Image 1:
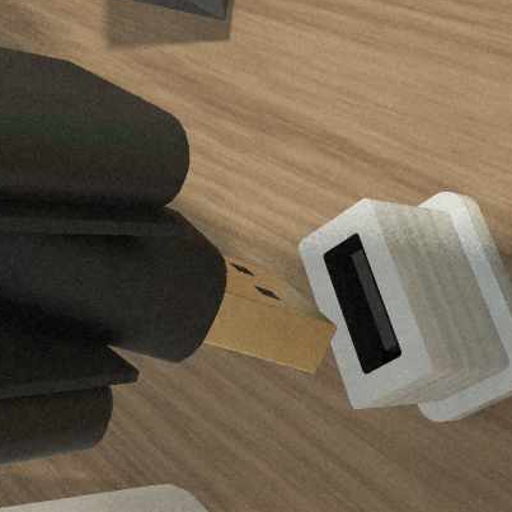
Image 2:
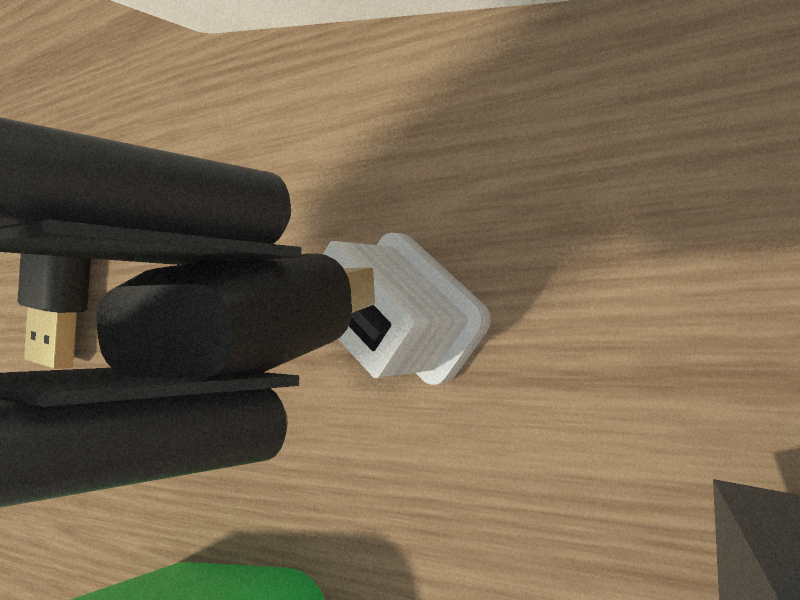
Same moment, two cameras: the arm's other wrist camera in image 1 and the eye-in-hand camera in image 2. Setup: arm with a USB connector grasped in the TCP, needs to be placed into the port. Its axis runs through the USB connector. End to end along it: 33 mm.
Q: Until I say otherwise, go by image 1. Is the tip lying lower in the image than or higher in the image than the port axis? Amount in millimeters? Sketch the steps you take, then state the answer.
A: Tip at (296, 321), port at (360, 302)
Gap along the axis ≈ 6.2 mm
Pushed straight in, it lands at (341, 322)
Its miss has a component of 19.8 px toward the bottom of the picture
Scale that way ≈ 10.94 px/mm
Offset = 19.8 / 10.94 = 1.8 mm
Answer: lower, 1.8 mm
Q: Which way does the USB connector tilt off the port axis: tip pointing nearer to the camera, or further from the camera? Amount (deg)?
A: nearer, 13 degrees
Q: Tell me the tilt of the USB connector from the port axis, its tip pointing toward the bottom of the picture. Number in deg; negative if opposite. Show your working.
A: Tip at (296, 321)
20 mm back along its center line: (90, 255)
If it were straight, that would be at (110, 319)
The difference has a component of 63.8 px toward the top of the picture
At about 13.45 px/mm, that's 63.8 / 13.45 = 4.7 mm
Its tail end leans asin(4.7 / 20) = 14° that way, so its tip points toward the bottom of the picture
Answer: 14
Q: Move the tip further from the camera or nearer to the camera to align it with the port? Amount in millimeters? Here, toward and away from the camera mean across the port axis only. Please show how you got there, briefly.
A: Image 1: tip at (296, 321), port at (360, 302)
Image 2: tip at (328, 287), port at (353, 308)
Let g be the gap along the axis, d the offset away from image 1's camera, and s the offset downward in image 1
s ≈ 1.8 mm
In image 1 it looks 5.6 mm out along the axis: 0.62 g + 0.78 d - 0.01 s = 5.6
In image 2 it looks 3.0 mm out along the axis: 0.63 g - 0.7 d + 0.32 s = 3.0
Solving: g = 6.3 mm, d = 2.2 mm
Answer: nearer, 2.2 mm
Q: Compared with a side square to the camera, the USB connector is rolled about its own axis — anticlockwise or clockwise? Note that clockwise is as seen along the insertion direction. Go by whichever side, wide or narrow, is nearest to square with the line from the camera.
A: clockwise
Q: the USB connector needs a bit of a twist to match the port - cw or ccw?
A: cw
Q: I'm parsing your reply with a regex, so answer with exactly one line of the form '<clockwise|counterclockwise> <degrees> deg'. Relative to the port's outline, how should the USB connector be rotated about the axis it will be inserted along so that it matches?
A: clockwise 39 deg
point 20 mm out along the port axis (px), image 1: (196, 296)
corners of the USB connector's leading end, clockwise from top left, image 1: (278, 273), (339, 327), (316, 375), (257, 316)
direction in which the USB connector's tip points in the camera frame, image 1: [0.79, 0.30, 0.53]
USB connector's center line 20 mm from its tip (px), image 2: (244, 309)
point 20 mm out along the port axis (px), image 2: (235, 309)
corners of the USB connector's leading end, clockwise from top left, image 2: (282, 270), (373, 266), (376, 304), (285, 306)
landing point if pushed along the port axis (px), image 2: (360, 287)
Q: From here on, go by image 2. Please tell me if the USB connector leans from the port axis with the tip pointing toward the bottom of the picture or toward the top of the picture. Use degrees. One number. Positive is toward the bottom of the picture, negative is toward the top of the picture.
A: -7
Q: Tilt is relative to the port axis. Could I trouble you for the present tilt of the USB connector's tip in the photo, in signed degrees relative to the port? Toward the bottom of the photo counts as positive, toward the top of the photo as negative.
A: -7°
